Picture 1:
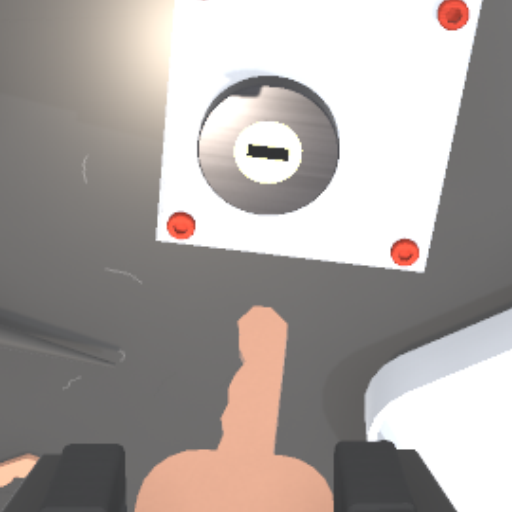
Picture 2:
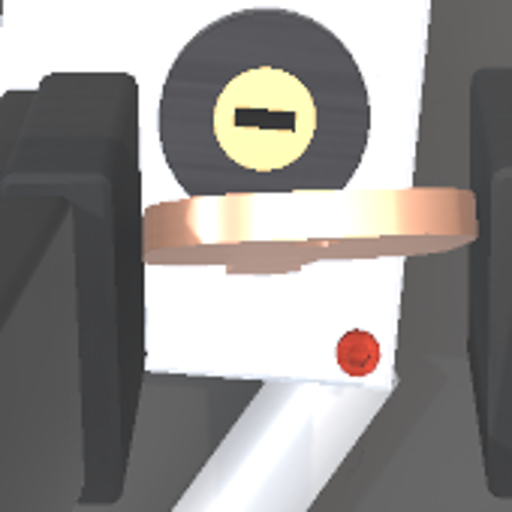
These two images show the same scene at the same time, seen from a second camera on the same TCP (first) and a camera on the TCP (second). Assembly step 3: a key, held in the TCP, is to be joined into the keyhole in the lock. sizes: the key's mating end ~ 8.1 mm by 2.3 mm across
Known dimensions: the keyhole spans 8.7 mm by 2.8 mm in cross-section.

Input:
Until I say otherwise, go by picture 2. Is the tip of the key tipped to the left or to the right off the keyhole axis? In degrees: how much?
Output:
left, 4 degrees

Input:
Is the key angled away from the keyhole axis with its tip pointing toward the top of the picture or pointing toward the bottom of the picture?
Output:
down

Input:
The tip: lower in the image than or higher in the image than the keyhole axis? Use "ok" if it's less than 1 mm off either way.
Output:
lower

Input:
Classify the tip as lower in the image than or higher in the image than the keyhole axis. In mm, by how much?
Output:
lower, 2.3 mm

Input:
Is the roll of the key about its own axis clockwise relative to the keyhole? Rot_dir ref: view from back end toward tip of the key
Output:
no

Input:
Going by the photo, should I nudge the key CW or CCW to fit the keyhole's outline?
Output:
Nudge it 7° CW.

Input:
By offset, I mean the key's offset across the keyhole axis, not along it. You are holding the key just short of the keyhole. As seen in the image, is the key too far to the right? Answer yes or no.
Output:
No

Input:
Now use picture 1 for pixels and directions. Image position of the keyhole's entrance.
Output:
(268, 152)

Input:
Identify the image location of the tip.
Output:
(262, 311)

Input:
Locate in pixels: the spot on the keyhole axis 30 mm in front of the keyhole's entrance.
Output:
(262, 217)

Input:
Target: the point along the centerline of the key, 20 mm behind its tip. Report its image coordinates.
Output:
(247, 422)

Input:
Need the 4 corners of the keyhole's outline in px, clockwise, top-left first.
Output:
(248, 143), (289, 148), (287, 161), (246, 156)

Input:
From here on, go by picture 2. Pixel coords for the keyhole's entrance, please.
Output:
(264, 119)

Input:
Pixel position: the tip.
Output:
(264, 263)

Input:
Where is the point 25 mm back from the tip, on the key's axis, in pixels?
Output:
(288, 243)

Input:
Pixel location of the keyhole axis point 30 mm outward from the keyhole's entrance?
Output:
(269, 164)

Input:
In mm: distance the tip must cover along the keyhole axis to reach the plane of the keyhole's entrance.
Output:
66.2 mm

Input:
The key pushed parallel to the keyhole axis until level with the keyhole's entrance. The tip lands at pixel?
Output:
(255, 135)

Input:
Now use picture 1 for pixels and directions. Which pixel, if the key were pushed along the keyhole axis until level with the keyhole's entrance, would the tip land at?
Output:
(274, 142)

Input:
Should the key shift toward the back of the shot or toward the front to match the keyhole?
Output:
Toward the back

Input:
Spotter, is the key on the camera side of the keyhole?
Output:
Yes
